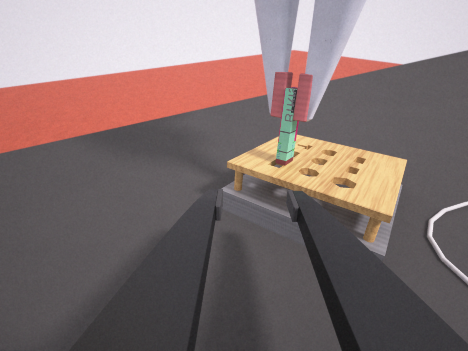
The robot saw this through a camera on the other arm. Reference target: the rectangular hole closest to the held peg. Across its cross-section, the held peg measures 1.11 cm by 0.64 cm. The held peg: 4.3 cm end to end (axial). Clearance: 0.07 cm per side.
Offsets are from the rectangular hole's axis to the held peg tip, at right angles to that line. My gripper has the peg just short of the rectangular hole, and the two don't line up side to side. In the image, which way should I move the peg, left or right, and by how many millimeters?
Left, 3.4 mm

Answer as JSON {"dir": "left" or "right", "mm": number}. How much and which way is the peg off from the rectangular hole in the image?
{"dir": "right", "mm": 3.4}
